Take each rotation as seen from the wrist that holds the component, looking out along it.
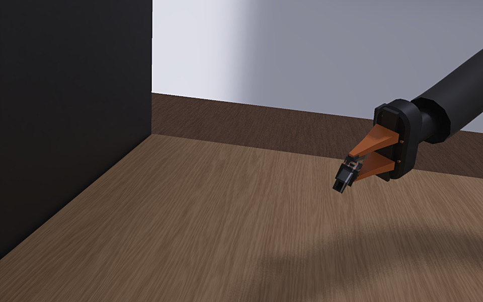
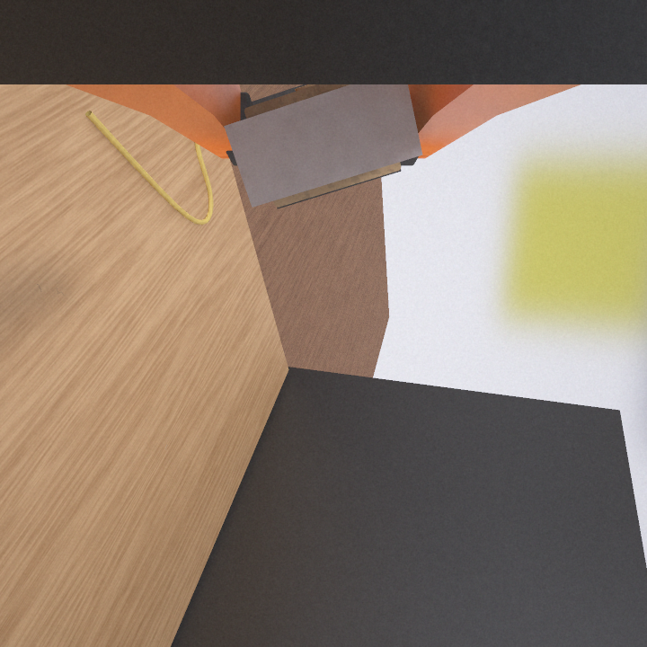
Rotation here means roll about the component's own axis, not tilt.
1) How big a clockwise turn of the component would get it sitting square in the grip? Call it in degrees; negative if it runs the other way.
17
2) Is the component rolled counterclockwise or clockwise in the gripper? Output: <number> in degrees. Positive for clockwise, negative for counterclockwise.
-17
